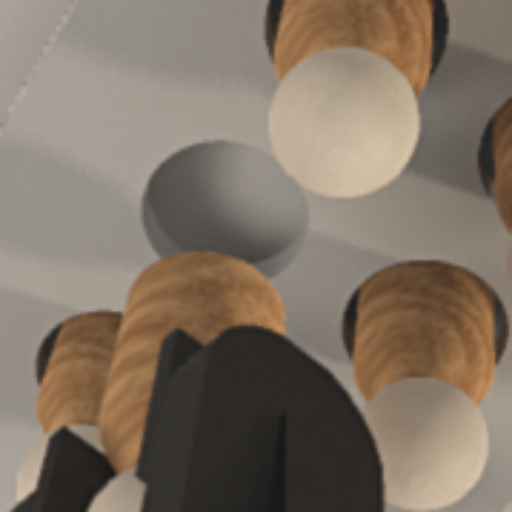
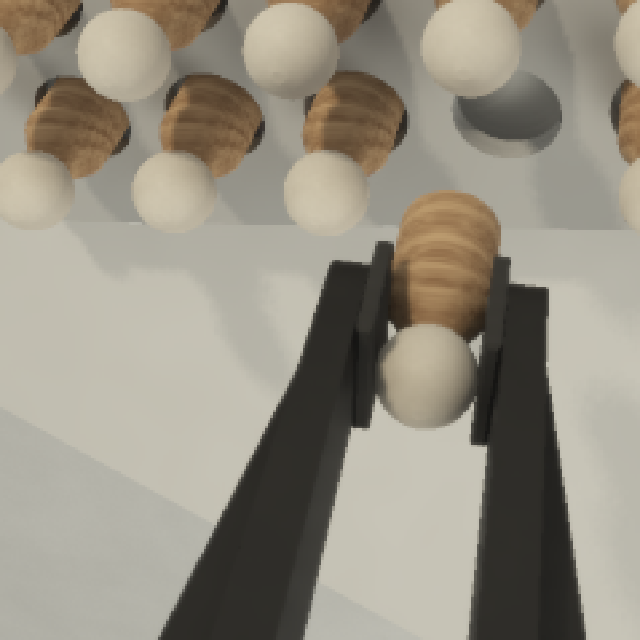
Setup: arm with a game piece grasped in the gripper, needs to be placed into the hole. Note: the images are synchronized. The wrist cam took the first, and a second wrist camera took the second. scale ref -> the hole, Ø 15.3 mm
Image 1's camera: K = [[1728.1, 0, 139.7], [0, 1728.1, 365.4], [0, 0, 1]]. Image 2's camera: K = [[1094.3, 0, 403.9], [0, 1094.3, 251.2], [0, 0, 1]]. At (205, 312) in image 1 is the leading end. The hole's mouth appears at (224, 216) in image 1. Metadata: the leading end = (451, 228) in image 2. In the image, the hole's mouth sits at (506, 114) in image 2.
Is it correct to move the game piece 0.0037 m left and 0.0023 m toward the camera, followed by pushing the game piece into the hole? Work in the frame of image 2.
No. That move goes the wrong way. Swing the game piece's rear end 3 degrees left and 4 degrees away from the camera, pivoting on its leading end. Move the game piece 0.0037 m right and 0.0023 m toward the camera. Then guide it straight in.
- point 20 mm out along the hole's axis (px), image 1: (196, 338)
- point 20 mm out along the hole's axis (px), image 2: (486, 208)
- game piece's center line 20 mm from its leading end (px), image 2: (432, 340)
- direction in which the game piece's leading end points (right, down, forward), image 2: [0.14, -0.63, 0.76]
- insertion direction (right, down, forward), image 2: [0.19, -0.67, 0.71]
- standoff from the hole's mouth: 0.0226 m
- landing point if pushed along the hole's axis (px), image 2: (477, 121)
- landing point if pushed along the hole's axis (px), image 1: (237, 175)
